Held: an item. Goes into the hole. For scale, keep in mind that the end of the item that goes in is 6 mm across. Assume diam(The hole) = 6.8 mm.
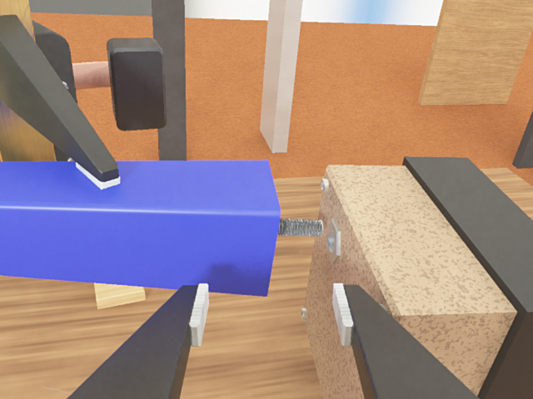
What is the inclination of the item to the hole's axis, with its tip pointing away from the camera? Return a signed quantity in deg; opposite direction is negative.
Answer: 1
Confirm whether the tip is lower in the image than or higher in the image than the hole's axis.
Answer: Higher
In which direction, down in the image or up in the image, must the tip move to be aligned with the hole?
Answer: Down
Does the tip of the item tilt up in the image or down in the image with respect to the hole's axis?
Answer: Down
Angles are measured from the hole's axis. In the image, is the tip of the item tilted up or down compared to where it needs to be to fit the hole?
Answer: down
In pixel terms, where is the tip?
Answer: (320, 228)
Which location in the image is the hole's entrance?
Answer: (331, 241)
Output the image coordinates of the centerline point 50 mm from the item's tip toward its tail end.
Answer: (165, 222)
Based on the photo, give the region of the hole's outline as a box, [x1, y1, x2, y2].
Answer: [328, 230, 334, 251]
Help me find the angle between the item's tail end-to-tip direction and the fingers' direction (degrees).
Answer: 54°
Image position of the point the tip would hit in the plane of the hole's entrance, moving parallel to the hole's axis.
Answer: (331, 228)
